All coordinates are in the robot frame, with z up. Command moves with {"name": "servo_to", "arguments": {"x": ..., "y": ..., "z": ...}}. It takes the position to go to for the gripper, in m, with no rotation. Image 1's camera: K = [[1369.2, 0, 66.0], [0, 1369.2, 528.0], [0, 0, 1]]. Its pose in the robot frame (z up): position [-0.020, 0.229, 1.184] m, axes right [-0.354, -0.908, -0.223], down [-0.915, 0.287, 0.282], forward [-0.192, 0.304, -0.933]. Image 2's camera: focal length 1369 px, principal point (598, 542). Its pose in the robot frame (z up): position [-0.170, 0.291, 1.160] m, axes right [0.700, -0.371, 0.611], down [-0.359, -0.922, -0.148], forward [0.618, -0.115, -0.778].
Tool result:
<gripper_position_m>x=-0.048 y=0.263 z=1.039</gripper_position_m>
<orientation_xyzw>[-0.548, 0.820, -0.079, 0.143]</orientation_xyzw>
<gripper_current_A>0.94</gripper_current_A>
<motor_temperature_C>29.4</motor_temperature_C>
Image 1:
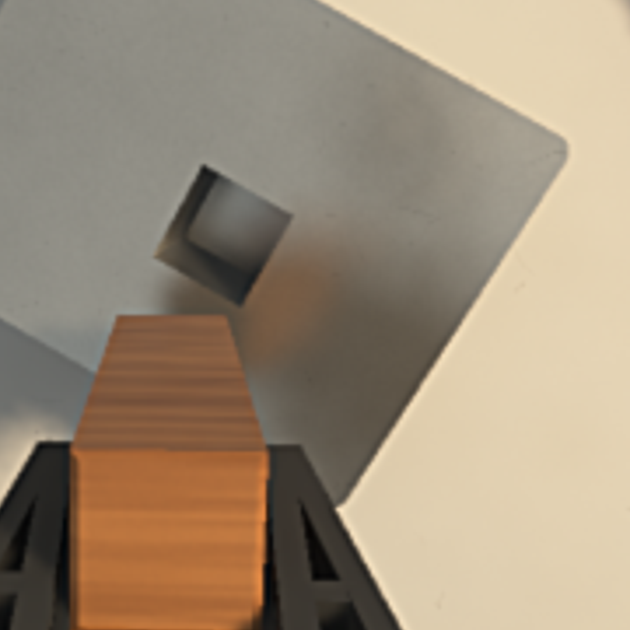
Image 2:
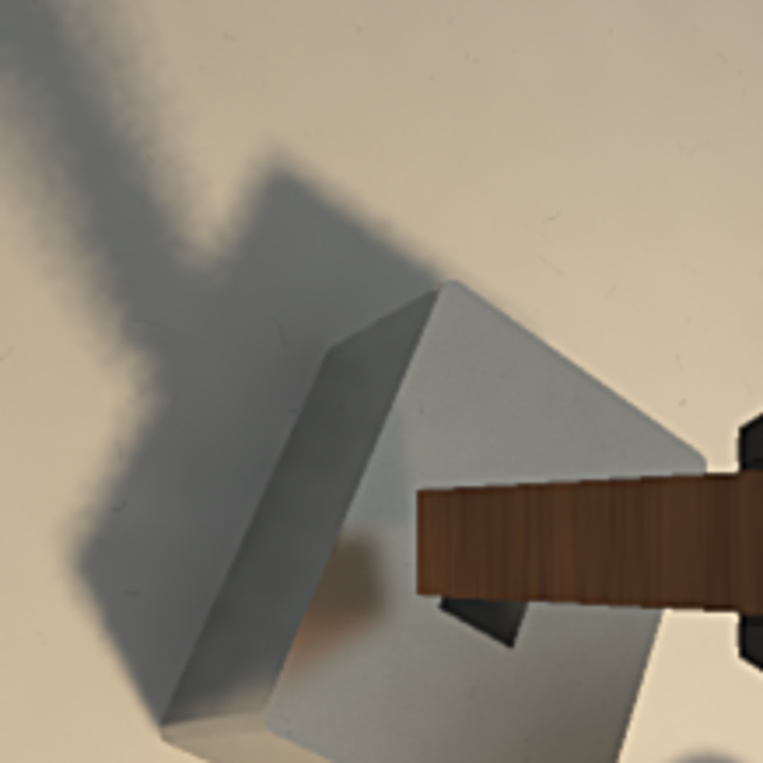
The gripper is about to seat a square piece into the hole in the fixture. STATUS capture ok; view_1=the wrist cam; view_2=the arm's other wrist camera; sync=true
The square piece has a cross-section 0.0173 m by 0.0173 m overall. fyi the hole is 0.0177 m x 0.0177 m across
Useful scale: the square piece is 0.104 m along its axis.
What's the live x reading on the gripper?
-0.048
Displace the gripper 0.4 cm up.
{"name": "servo_to", "arguments": {"x": -0.048, "y": 0.263, "z": 1.043}}
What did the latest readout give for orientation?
[-0.548, 0.820, -0.079, 0.143]
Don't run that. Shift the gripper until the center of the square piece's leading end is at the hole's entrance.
{"name": "servo_to", "arguments": {"x": -0.032, "y": 0.251, "z": 1.019}}
